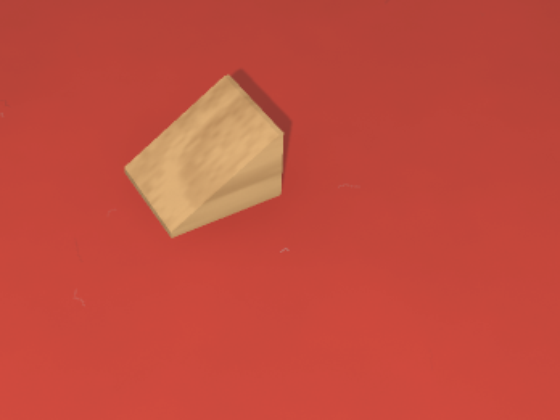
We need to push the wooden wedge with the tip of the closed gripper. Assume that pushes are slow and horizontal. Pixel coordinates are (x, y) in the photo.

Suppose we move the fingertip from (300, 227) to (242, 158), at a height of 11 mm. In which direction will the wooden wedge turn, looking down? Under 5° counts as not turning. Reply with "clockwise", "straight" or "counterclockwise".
counterclockwise
